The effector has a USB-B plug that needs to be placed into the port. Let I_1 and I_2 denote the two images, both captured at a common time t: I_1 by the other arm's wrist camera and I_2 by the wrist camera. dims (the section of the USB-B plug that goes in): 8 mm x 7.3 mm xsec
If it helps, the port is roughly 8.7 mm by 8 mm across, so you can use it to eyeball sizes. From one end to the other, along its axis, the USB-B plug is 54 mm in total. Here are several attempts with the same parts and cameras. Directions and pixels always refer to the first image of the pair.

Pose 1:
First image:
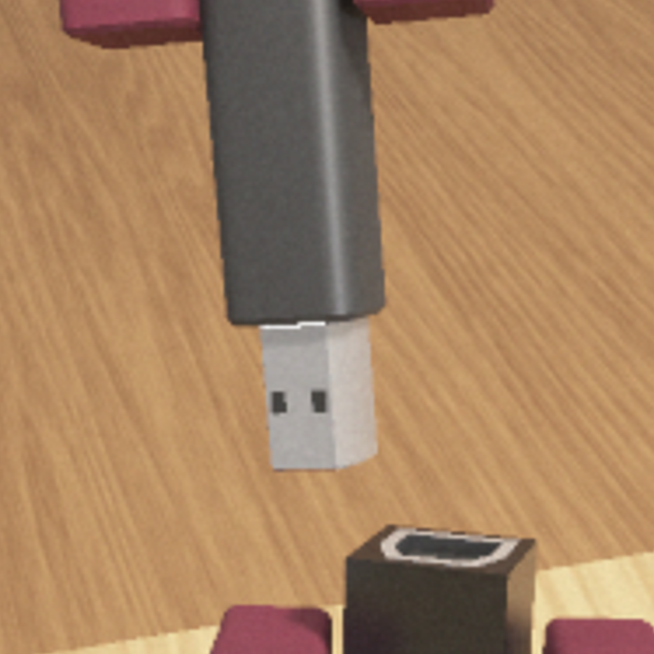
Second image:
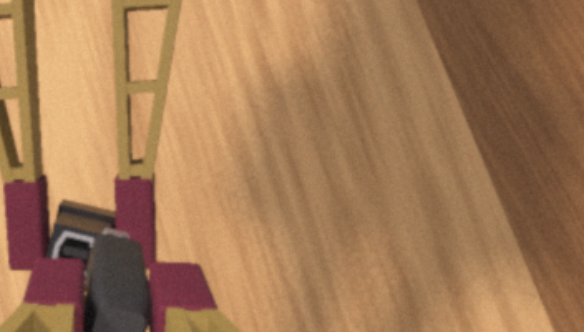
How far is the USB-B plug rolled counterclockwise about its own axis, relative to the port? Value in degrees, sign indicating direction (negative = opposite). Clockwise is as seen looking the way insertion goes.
-1.0
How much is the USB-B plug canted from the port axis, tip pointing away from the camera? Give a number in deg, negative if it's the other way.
-1.9
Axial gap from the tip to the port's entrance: 8.0 mm

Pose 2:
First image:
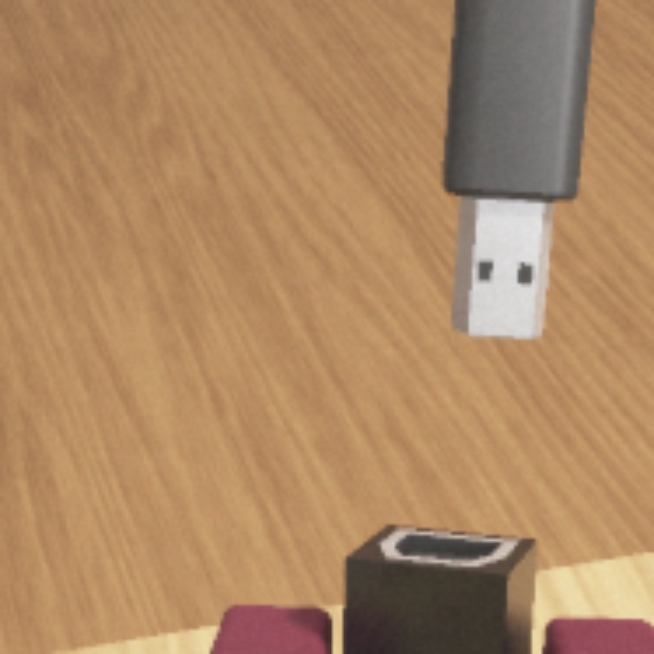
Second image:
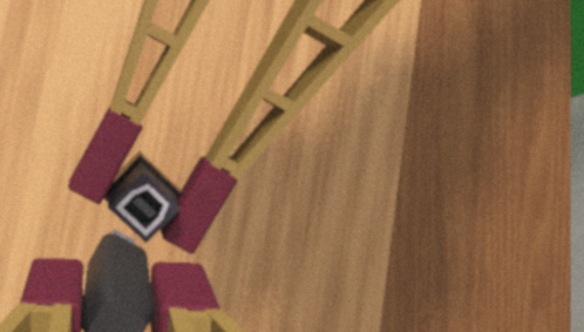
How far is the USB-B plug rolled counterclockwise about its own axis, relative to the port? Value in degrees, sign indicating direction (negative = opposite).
+16.3
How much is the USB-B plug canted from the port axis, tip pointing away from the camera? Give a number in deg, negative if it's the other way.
+0.3
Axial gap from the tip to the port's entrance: 17.9 mm

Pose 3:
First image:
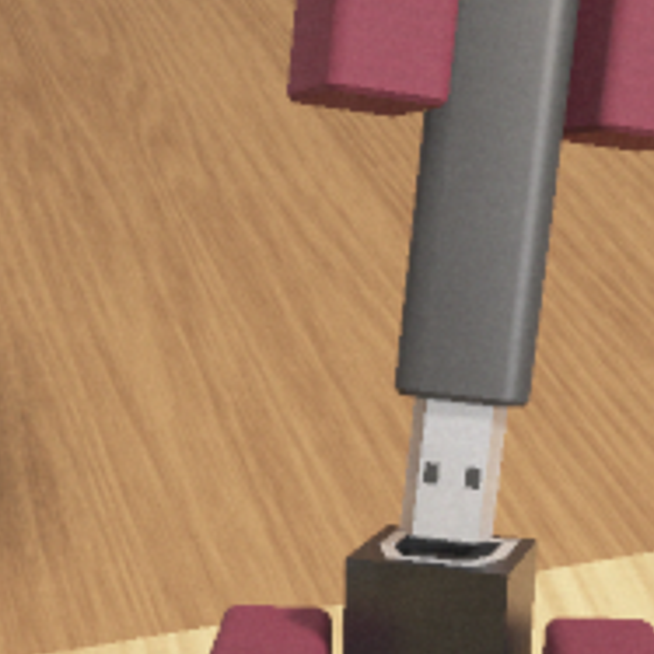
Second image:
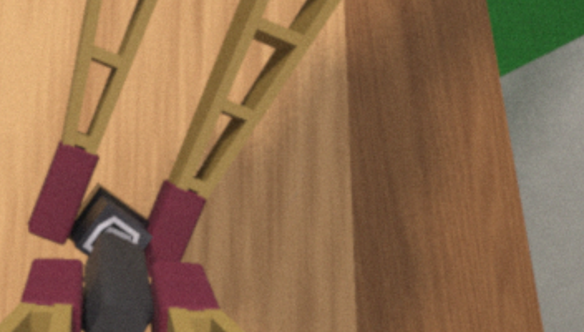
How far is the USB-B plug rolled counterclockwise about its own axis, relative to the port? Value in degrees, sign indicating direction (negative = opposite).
+11.8
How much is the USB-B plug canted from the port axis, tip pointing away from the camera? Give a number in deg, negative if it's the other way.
-5.1
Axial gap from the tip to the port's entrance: 1.1 mm
